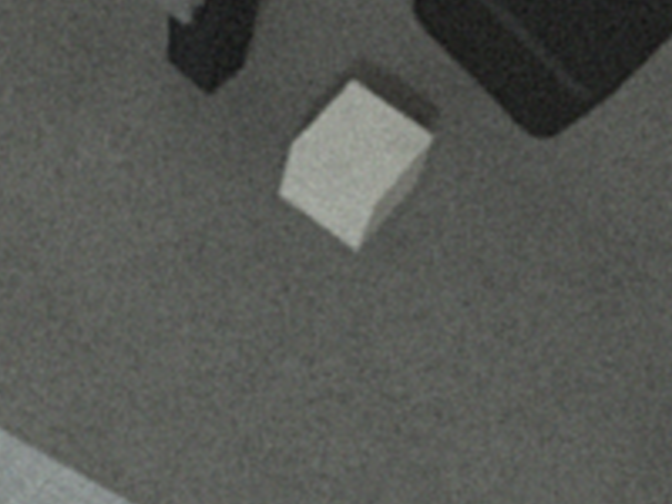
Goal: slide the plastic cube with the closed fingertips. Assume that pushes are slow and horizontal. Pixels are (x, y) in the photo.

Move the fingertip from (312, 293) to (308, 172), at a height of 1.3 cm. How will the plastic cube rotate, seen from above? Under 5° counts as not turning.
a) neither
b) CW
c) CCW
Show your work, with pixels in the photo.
In the photo, it goes mostly up.
The center of mass is at (354, 166).
The push's line passes left of the center of mass.
Pushing up, left of the center of mass, turns it clockwise.
Answer: b
